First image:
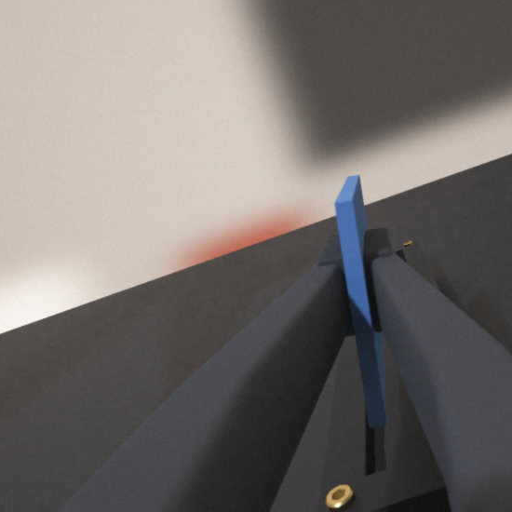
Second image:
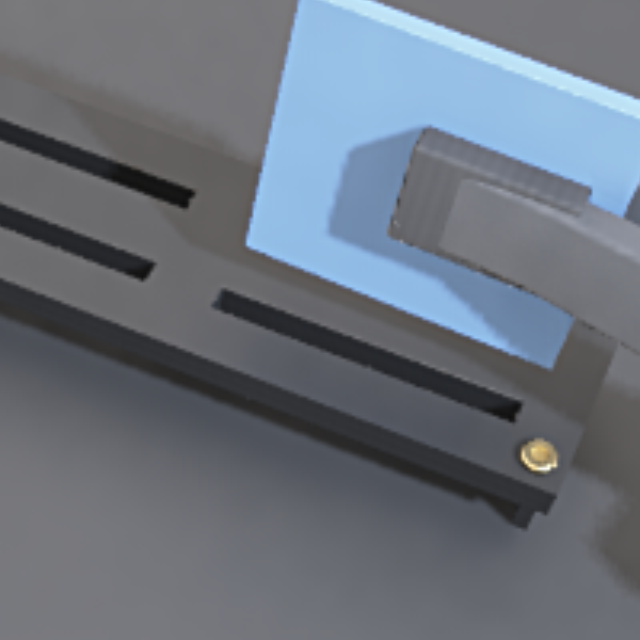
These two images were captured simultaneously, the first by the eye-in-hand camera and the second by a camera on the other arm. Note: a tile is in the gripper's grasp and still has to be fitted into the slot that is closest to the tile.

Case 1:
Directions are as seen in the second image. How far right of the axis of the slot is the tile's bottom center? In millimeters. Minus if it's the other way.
+4

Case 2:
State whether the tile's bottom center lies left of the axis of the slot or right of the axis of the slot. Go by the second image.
right

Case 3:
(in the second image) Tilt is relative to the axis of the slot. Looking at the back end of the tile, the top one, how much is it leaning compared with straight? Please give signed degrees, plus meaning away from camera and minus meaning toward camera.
+10.9°

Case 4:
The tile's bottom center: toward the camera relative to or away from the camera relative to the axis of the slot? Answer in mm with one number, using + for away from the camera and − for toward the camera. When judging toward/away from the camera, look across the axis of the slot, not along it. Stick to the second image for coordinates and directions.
+5

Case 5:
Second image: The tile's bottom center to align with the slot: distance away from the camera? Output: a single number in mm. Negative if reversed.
-5

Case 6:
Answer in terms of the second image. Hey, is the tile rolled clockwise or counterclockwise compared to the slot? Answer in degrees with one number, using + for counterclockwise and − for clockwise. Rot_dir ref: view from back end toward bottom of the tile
-0.9

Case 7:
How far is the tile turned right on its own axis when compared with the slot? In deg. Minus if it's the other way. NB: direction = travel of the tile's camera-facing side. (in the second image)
-0.9
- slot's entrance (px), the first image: (373, 404)
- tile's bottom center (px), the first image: (377, 366)
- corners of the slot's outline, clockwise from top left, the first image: (366, 362), (379, 357), (385, 468), (365, 475)
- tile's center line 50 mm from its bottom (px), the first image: (350, 192)
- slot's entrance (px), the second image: (365, 353)
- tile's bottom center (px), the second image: (399, 300)
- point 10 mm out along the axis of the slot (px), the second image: (373, 321)
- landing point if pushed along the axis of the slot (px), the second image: (389, 337)
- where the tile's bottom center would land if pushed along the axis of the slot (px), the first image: (390, 404)

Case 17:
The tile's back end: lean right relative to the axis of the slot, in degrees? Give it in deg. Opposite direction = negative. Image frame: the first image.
+10.9

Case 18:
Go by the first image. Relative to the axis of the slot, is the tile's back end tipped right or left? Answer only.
right
